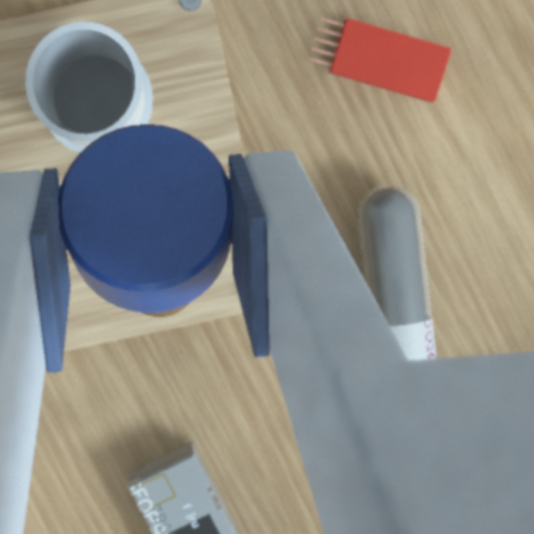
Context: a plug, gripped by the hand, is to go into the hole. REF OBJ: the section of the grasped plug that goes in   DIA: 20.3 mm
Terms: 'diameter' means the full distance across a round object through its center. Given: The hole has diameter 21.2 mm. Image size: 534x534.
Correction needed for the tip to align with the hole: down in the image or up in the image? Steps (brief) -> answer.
Tip at (159, 278), hole at (84, 82)
Gap along the axis ≈ 6.8 mm
Pushed straight in, it lands at (159, 275)
Its miss has a component of 193.1 px down in the image
Scale that way ≈ 4.84 px/mm
Offset = 193.1 / 4.84 = 39.9 mm
=> Up

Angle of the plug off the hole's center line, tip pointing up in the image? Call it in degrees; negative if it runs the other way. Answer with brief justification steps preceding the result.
Tip at (159, 278)
30 mm back along its center line: (150, 233)
If it were straight, that would be at (160, 295)
The difference has a component of 60.7 px up in the image
At about 5.73 px/mm, that's 60.7 / 5.73 = 10.6 mm
Its tail end leans asin(10.6 / 30) = 21° that way, so its tip points down in the image
=> -21

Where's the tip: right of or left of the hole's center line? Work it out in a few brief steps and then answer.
Tip at (159, 278), hole at (84, 82)
Gap along the axis ≈ 6.8 mm
Pushed straight in, it lands at (159, 275)
Its miss has a component of 74.8 px right
Scale that way ≈ 4.81 px/mm
Offset = 74.8 / 4.81 = 15.6 mm
=> Right

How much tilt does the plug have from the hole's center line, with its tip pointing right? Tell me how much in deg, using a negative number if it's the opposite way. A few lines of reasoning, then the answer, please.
Tip at (159, 278)
30 mm back along its center line: (150, 233)
If it were straight, that would be at (160, 295)
The difference has a component of 10.3 px left
At about 5.75 px/mm, that's 10.3 / 5.75 = 1.8 mm
Its tail end leans asin(1.8 / 30) = 3° that way, so its tip points right
=> 3
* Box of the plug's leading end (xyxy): [120, 240, 199, 316]
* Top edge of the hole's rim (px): (83, 29)
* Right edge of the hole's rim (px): (135, 82)
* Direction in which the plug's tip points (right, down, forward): [0.08, 0.24, 0.97]
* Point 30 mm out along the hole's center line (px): (72, 65)
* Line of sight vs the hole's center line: 7 deg
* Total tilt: 21 deg
